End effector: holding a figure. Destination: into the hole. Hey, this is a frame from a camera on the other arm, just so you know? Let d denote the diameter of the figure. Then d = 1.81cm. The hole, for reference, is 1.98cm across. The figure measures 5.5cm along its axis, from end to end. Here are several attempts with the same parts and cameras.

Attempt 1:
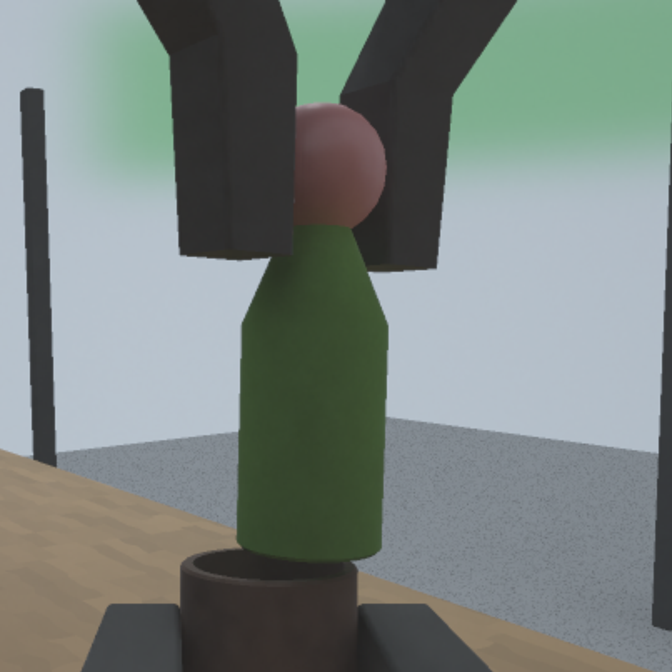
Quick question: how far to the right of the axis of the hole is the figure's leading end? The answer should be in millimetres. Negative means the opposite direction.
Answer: 5
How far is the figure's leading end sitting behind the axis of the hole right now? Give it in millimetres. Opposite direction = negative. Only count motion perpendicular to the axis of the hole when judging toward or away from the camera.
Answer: -4
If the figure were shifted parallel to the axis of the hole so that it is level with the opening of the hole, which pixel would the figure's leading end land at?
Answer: (307, 570)

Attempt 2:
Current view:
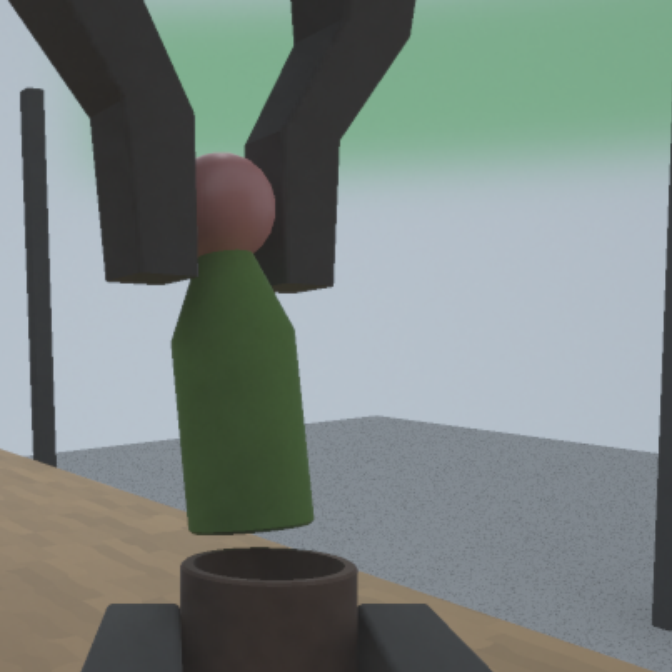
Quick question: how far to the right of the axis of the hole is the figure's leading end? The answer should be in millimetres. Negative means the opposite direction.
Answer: -2
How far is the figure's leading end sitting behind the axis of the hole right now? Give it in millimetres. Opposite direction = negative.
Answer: 12
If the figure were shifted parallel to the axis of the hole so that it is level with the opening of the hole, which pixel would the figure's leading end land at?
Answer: (251, 546)

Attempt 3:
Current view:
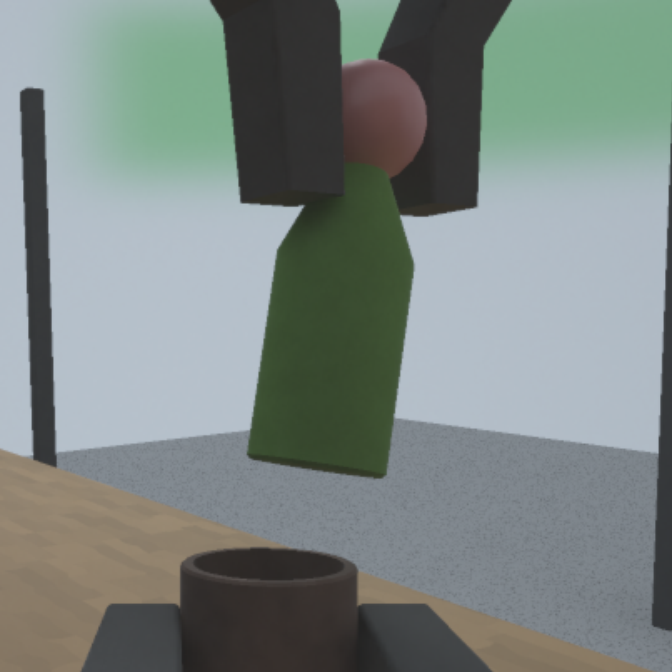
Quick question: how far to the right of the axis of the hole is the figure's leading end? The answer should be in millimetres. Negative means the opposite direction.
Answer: 6
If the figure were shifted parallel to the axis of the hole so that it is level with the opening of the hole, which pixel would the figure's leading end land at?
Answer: (314, 564)
